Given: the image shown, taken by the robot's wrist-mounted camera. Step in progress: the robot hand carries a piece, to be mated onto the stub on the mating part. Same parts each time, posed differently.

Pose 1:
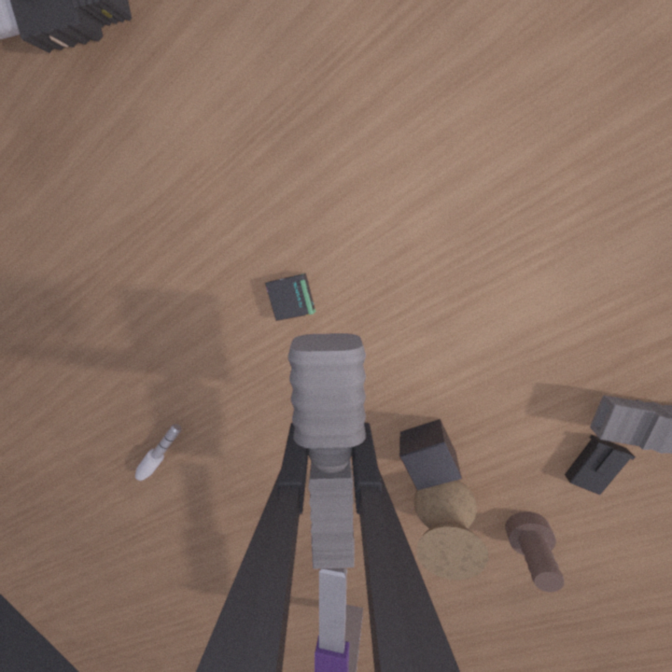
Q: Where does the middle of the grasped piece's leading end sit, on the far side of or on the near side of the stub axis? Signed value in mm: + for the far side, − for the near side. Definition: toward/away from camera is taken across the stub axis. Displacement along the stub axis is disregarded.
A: 0.2

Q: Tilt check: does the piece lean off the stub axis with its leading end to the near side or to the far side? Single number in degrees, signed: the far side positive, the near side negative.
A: -1

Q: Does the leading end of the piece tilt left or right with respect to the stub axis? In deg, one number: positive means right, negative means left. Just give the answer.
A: 2

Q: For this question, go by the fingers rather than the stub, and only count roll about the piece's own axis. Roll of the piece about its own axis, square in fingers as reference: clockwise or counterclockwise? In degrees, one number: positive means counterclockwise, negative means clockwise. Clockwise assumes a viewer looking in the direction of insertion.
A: 0
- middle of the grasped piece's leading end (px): (333, 558)
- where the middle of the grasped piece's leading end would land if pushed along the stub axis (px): (333, 568)
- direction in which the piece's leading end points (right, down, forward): [0.02, 0.96, 0.30]

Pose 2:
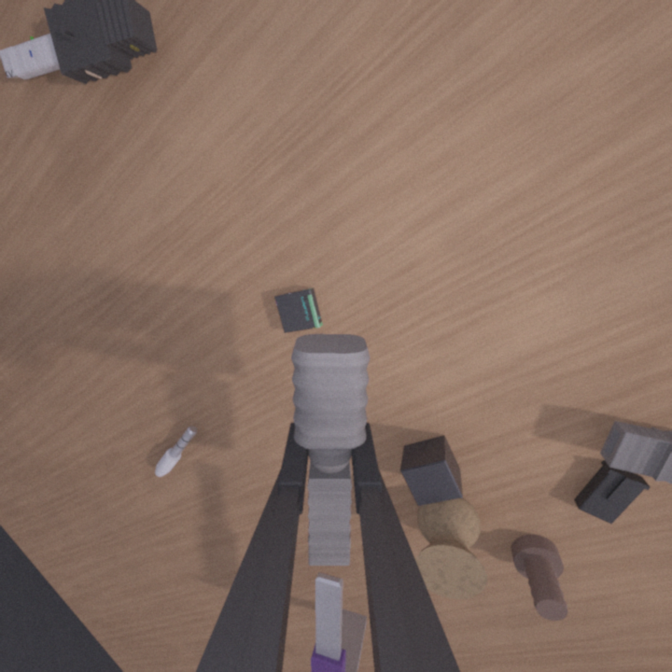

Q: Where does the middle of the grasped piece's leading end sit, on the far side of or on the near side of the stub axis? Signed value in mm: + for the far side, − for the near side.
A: 0.0

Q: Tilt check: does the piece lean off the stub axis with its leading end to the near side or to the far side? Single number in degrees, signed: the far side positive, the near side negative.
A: 0

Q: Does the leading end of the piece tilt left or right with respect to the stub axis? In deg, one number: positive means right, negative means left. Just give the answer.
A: 0

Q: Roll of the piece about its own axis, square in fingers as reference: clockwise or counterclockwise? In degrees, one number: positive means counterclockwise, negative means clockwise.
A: 0
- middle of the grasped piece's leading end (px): (329, 555)
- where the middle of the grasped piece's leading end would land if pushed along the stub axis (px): (329, 577)
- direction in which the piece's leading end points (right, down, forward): [-0.01, 0.95, 0.32]

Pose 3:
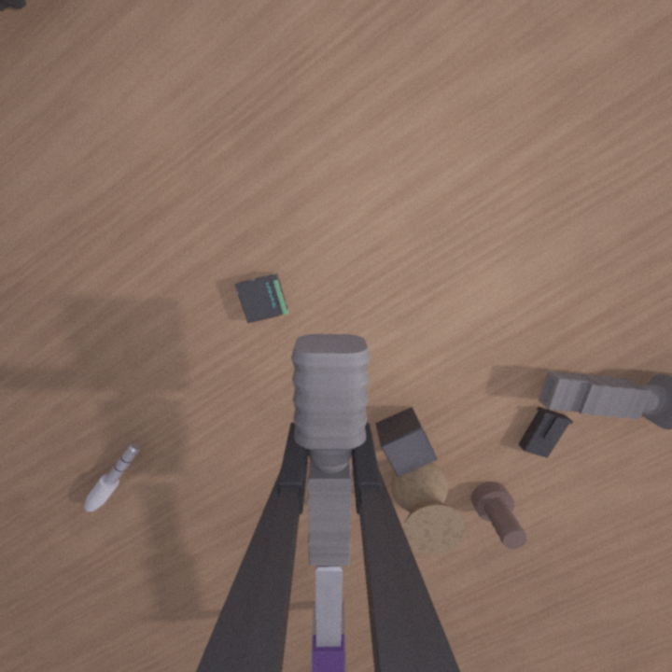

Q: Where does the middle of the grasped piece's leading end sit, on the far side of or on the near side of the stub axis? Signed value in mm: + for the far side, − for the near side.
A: 0.0

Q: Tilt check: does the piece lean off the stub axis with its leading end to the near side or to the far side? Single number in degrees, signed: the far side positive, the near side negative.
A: 0

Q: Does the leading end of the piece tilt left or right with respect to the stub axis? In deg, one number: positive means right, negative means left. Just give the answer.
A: 0

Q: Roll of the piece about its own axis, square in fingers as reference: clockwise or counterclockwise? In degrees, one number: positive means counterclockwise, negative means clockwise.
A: 0
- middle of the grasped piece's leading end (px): (329, 555)
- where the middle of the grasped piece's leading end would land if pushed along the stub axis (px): (329, 565)
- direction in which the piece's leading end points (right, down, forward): [-0.01, 0.95, 0.32]
